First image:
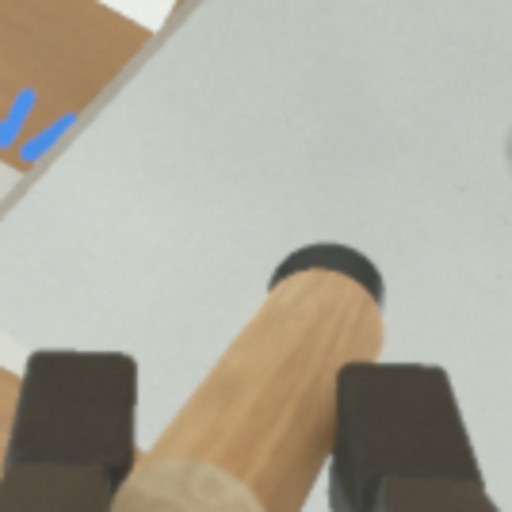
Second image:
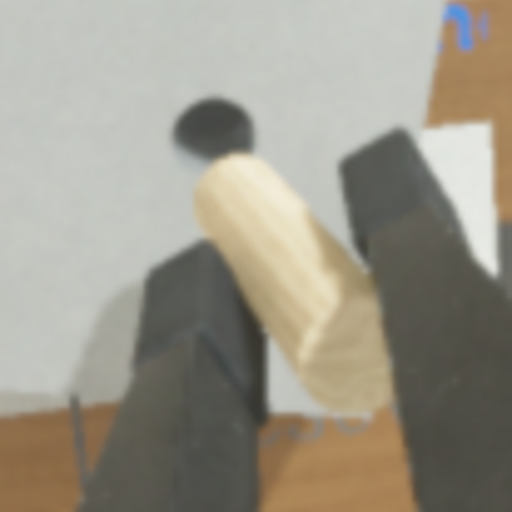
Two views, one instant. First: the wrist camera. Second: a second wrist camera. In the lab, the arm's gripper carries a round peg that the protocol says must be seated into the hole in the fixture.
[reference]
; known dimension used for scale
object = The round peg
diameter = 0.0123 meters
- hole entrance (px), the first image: (326, 298)
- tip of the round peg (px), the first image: (321, 330)
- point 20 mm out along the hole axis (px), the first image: (325, 370)
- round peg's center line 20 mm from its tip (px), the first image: (275, 402)
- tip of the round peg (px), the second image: (237, 200)
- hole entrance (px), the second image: (213, 138)
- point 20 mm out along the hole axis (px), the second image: (221, 190)
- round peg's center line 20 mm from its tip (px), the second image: (279, 253)
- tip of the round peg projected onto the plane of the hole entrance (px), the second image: (229, 153)
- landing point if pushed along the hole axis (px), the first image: (322, 269)

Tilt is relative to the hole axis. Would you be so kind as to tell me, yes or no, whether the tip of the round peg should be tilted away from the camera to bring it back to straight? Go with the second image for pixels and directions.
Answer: No

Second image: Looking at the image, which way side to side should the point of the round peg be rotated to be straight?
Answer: Right

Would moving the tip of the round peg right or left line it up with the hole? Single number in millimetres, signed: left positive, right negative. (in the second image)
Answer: 1.9

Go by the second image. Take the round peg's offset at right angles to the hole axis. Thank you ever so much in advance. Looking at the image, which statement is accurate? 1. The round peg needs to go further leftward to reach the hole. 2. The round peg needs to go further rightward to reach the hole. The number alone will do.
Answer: 1

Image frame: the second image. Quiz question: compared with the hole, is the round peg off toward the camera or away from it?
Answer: Away from it

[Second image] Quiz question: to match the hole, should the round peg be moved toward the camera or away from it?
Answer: Toward it
